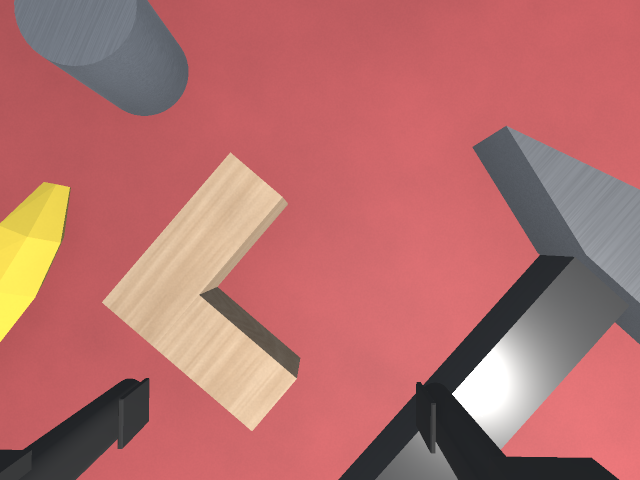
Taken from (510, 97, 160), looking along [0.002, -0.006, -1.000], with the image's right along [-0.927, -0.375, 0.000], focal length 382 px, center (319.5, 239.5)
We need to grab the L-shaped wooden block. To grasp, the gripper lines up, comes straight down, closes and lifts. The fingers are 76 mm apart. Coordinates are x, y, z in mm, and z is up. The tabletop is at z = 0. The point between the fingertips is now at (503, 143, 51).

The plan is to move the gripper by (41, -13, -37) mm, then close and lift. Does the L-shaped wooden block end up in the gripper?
Yes.
